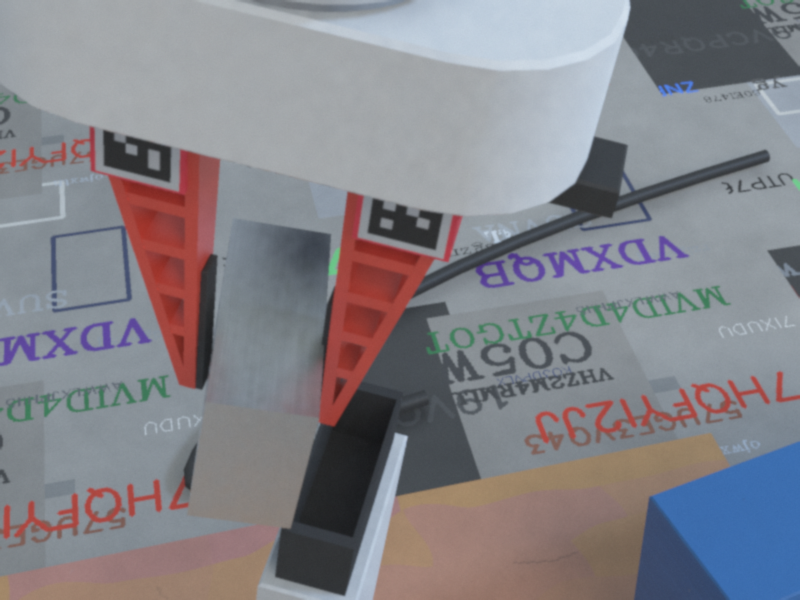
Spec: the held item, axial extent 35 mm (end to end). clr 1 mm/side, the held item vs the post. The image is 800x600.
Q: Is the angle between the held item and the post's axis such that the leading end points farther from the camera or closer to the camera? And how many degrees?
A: Farther, 1 degree
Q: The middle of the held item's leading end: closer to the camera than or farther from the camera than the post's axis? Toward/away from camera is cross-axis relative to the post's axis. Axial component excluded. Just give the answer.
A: Farther
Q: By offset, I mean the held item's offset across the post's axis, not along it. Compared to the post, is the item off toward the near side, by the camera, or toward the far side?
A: Toward the far side, 4.1 mm.
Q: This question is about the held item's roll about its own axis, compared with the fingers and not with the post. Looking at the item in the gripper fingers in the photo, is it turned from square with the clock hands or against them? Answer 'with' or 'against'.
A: against
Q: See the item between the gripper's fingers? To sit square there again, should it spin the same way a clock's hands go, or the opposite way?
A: It should spin the same way as a clock's hands, by 13°.
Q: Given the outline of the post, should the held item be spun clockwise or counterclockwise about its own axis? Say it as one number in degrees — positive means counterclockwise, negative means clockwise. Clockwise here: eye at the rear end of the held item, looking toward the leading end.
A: -13
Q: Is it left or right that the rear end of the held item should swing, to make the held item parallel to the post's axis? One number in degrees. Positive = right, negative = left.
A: -4
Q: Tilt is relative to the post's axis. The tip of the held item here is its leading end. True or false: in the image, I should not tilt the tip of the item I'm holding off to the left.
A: True
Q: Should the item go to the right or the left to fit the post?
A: It should go to the right.
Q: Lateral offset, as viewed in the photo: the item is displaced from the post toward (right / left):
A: Left
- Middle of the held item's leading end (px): [249, 425]
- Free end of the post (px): [345, 456]
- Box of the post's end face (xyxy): [280, 375, 403, 549]
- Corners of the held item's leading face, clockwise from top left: [213, 333], [304, 346], [290, 529], [186, 516]
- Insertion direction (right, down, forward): [-0.14, 0.72, 0.68]
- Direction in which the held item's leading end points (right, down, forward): [-0.21, 0.70, 0.68]
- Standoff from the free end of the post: 1.4 mm
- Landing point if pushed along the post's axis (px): [249, 430]
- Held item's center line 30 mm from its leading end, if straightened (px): [258, 323]
